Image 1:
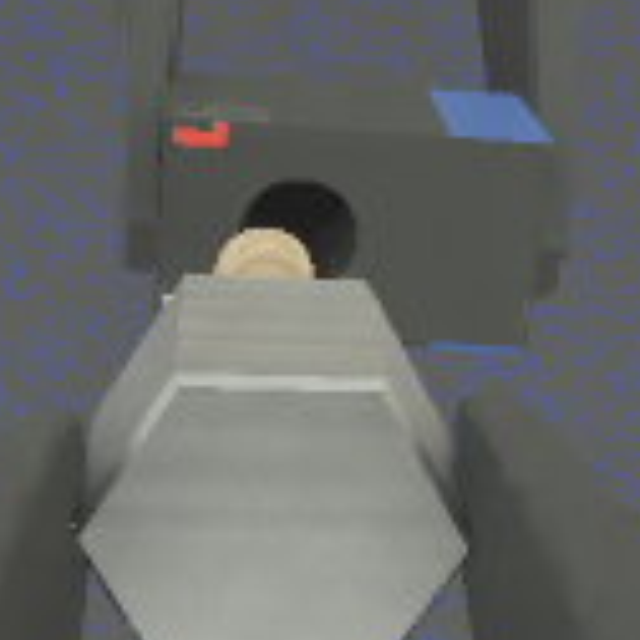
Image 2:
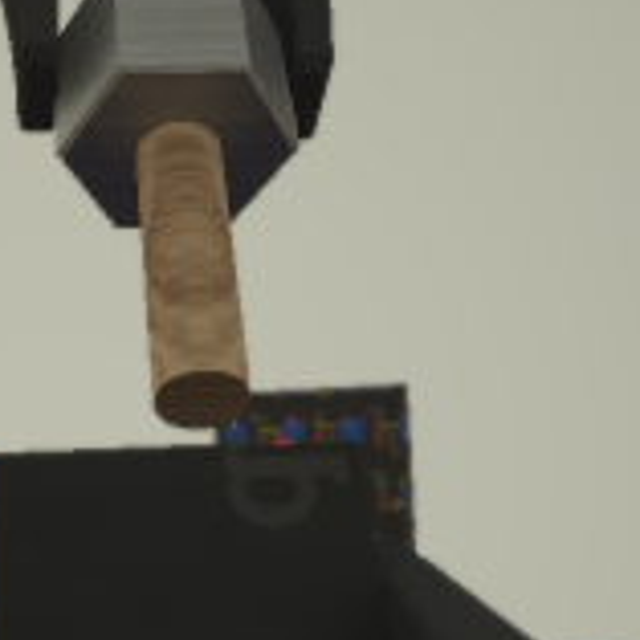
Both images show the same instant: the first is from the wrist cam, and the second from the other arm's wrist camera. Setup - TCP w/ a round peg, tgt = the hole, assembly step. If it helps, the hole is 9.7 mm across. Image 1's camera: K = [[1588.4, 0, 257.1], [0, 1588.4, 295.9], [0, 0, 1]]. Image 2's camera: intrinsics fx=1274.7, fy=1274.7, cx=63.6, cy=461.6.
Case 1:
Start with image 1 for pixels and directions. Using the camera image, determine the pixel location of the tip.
(264, 273)

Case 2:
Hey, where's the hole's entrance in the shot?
(298, 236)

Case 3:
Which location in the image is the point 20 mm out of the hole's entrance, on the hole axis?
(307, 324)

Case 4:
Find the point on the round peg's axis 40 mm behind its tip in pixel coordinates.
(273, 525)

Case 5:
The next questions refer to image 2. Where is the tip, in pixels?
(202, 401)

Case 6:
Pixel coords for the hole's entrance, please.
(171, 512)

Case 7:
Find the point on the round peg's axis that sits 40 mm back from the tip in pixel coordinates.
(168, 51)

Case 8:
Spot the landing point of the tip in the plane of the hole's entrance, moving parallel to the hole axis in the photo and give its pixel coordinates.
(212, 511)

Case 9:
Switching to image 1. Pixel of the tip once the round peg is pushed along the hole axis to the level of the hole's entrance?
(262, 235)

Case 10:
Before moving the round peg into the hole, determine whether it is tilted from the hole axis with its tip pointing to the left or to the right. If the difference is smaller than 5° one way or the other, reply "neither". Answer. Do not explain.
neither

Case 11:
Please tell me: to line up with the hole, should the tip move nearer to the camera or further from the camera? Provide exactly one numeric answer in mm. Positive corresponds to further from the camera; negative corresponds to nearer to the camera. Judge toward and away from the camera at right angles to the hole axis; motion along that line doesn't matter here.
+0.3

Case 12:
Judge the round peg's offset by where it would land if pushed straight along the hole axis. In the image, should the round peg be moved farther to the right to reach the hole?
Yes
